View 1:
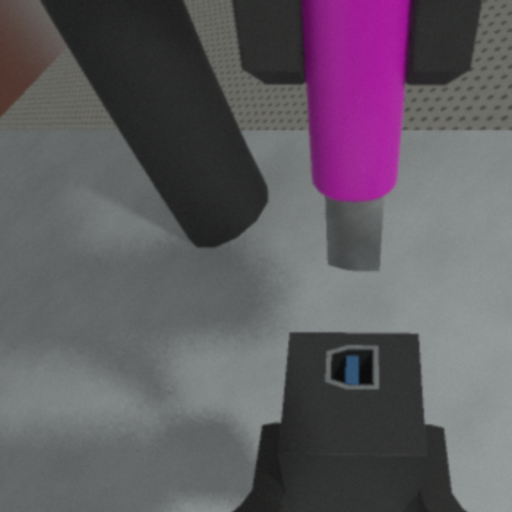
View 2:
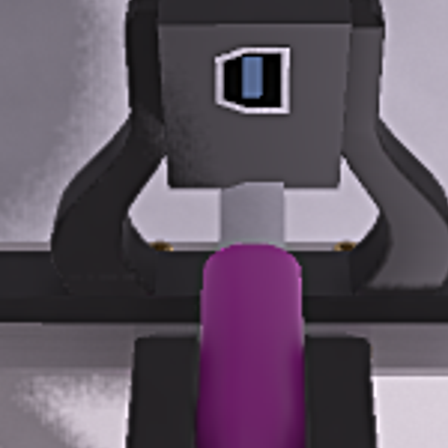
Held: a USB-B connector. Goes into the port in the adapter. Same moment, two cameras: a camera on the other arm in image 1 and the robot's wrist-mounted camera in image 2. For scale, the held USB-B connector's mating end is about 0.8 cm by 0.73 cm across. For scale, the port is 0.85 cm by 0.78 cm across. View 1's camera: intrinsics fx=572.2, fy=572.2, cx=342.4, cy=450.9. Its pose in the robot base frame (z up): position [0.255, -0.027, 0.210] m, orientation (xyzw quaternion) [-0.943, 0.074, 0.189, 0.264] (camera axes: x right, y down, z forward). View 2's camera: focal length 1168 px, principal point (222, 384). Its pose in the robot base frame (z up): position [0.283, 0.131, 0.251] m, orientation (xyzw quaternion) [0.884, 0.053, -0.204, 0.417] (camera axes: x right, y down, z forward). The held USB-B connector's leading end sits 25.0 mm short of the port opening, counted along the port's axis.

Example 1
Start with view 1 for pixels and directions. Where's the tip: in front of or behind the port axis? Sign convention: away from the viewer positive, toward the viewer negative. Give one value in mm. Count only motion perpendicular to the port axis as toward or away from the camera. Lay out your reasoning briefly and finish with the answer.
View 1: tip at (353, 253), port at (352, 366)
View 2: tip at (252, 207), port at (252, 80)
Let g be the gap along the axis, d the offset away from view 1's camera, and s the offset to the right in view 1
s ≈ 0.0 mm
In view 1 it looks 16.1 mm out along the axis: 0.64 g + 0.76 d = 16.1
In view 2 it looks 14.4 mm out along the axis: 0.58 g - 0.82 d = 14.4
Solving: g = 25.0 mm, d = 0.1 mm
=> +0.1
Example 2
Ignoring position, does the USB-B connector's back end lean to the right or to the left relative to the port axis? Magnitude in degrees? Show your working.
Tip at (353, 253)
20 mm back along its center line: (355, 108)
If it were straight, that would be at (355, 108)
The difference has a component of 0.0 px to the left
At about 8.83 px/mm, that's 0.0 / 8.83 = 0.0 mm
Its back end leans asin(0.0 / 20) = 0° that way
=> 0°
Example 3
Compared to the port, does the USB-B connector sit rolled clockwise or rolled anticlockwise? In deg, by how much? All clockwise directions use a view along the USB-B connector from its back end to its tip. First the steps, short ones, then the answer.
Across its tip, its midline runs from (328, 253) to (379, 253)
Matched to the port, that would run from (328, 253) to (379, 253)
So it's rolled about 0°
=> 0°
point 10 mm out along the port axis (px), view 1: (352, 327)
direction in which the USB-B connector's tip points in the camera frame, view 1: [0.01, 0.53, 0.85]
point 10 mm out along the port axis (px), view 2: (252, 128)
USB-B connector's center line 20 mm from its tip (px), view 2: (251, 333)
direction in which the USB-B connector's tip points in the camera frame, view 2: [0.02, -0.76, 0.65]
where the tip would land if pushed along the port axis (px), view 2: (252, 80)
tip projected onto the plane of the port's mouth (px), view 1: (352, 366)
